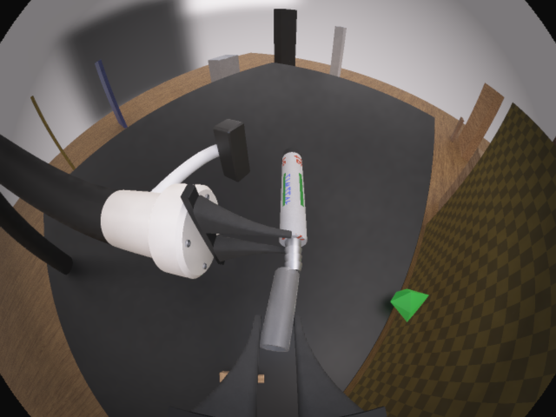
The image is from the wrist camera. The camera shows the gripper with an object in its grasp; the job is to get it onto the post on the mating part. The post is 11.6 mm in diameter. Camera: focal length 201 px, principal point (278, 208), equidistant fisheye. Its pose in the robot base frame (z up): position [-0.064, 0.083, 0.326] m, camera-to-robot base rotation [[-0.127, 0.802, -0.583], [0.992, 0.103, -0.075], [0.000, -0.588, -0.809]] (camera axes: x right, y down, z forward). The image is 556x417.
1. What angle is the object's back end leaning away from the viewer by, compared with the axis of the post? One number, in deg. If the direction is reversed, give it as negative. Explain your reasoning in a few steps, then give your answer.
If it were straight, the object would be seen about 69° from end-on
It's seen about 56° from end-on
Its back end leans 69 - 56 = 13° toward the viewer, so its leading end points away from the viewer
Answer: -13
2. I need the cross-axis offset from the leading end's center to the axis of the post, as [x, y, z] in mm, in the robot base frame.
[-0.3, 3.7, -1.3]
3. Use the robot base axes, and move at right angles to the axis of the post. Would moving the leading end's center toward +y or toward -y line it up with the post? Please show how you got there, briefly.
Move to the right ≈ 3.6 mm, along [-0.09, 0.99, 0.05]
Move away from the viewer ≈ 1.5 mm, along [0.05, 0.06, -1.00]
y: 3.6 × 0.99 + 1.5 × 0.06 = 3.7 mm
Answer: +y
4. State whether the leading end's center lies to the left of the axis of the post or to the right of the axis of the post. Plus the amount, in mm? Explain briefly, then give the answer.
Leading end at (287, 273), post at (293, 271)
Gap along the axis ≈ 1.9 mm
Pushed straight on, it lands at (287, 270)
Its miss has a component of 6.0 px to the left
Scale that way ≈ 1.65 px/mm
Offset = 6.0 / 1.65 = 3.6 mm
Answer: 3.6 mm left
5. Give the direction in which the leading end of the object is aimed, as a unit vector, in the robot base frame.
[-0.96, 0.04, -0.28]
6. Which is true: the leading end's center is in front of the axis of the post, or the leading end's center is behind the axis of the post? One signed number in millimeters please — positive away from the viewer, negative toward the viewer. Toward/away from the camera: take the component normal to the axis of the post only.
-1.5
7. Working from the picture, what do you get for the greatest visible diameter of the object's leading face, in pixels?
24
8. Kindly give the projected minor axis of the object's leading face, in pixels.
13
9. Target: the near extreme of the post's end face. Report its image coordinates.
(293, 269)
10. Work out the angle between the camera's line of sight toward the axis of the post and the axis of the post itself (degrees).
69
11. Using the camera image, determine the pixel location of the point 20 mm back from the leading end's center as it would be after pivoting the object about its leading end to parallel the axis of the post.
(286, 306)
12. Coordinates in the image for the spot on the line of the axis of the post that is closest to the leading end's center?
(293, 274)
